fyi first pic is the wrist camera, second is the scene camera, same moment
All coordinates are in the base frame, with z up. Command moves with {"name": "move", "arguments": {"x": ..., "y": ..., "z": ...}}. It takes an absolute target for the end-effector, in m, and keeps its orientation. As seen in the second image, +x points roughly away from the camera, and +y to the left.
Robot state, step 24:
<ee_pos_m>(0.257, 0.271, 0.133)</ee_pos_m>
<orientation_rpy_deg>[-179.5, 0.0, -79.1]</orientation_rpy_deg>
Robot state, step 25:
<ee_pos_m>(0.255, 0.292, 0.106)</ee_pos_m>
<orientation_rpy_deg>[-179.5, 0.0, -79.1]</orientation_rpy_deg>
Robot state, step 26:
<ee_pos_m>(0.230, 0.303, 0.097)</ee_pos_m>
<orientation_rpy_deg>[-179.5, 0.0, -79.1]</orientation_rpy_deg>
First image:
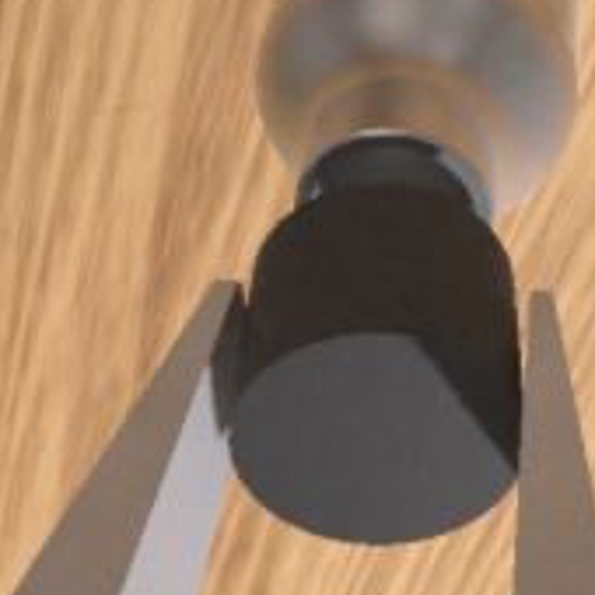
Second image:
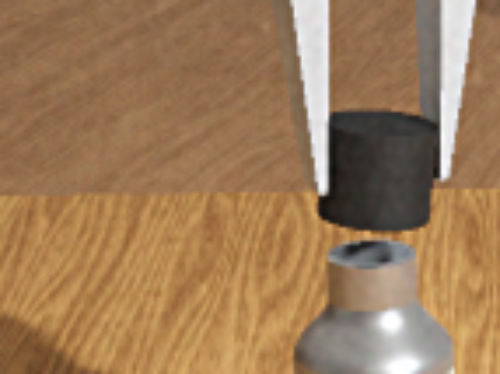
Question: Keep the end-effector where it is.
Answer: {"name": "move", "arguments": {"x": 0.230, "y": 0.303, "z": 0.097}}
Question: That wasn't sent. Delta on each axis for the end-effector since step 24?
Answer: (-0.027, 0.032, -0.036)
